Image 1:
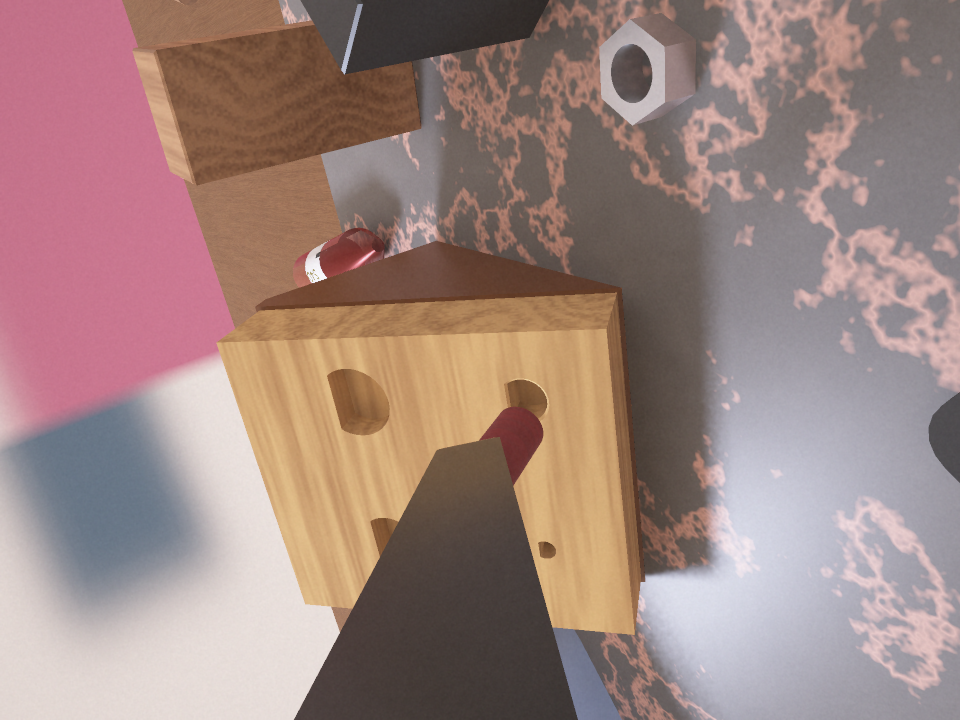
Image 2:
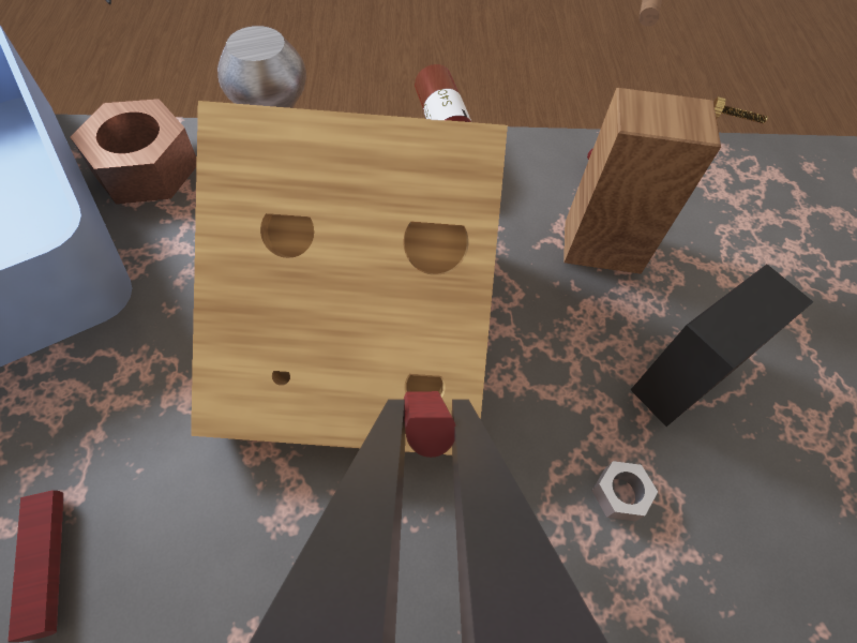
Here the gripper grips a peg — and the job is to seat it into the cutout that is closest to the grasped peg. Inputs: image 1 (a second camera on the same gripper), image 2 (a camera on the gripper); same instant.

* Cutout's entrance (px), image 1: (522, 402)
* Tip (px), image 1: (519, 429)
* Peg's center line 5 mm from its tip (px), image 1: (511, 440)
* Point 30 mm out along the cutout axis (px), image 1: (489, 478)
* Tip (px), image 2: (422, 402)
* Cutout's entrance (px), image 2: (424, 387)
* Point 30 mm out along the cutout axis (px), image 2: (423, 417)
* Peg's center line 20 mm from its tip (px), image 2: (426, 415)
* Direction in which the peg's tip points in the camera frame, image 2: [-0.06, -0.02, 1.00]
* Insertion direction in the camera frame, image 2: [0.00, -0.14, 0.99]
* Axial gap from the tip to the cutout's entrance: 11.1 mm
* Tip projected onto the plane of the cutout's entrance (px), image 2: (422, 392)
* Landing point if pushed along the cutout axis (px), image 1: (530, 403)
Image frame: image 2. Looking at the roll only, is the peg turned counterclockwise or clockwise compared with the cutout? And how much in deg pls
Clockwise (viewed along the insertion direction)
4° counterclockwise
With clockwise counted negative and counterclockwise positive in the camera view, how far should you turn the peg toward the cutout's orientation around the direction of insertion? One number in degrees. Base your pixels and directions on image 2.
-4°
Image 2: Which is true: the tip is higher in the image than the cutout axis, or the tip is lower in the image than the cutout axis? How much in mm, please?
1.6 mm lower
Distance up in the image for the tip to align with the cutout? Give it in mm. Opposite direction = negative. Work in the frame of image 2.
1.6
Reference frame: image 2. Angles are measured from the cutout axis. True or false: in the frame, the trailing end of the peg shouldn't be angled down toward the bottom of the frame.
False
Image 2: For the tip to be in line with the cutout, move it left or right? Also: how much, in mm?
0.6 mm right
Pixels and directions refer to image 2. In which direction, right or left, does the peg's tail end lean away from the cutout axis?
Right
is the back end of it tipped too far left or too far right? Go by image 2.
right
